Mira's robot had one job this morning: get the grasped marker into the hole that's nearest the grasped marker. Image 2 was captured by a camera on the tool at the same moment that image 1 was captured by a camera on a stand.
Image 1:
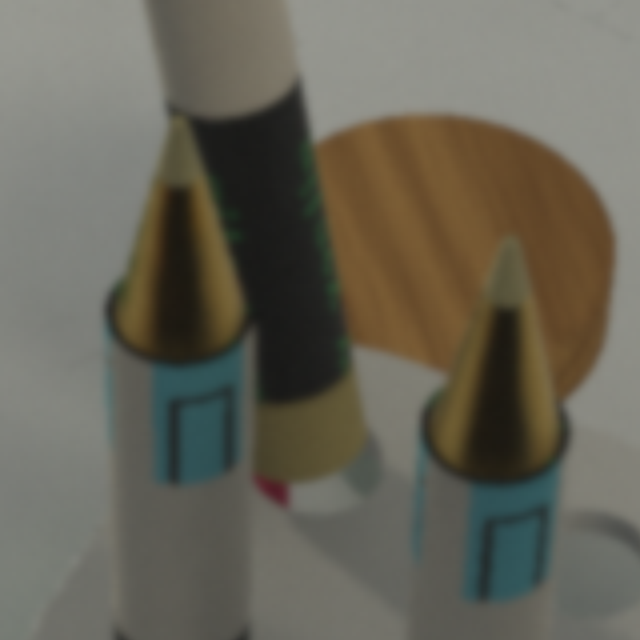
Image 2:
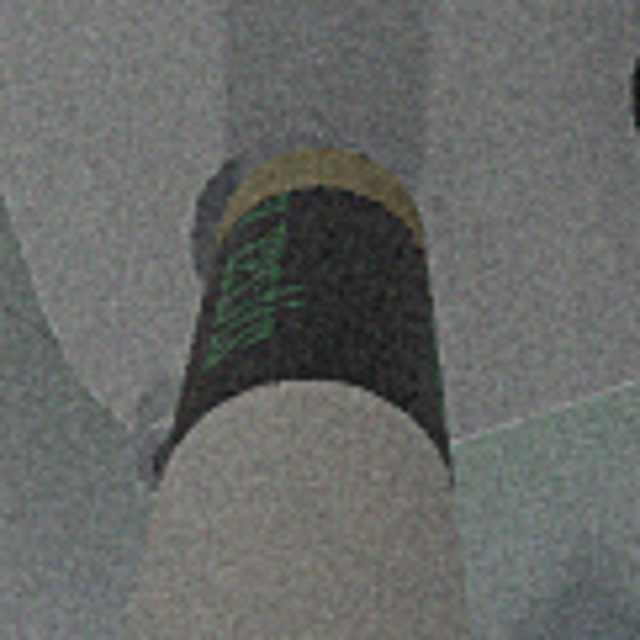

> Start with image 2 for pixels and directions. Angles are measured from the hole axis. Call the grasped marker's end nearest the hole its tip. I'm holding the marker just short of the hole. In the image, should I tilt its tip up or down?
Down

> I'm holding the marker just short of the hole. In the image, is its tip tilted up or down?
Up

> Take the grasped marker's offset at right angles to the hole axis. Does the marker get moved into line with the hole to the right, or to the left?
left

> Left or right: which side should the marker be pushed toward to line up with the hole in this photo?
left

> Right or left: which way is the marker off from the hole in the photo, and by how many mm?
Right, 1.7 mm
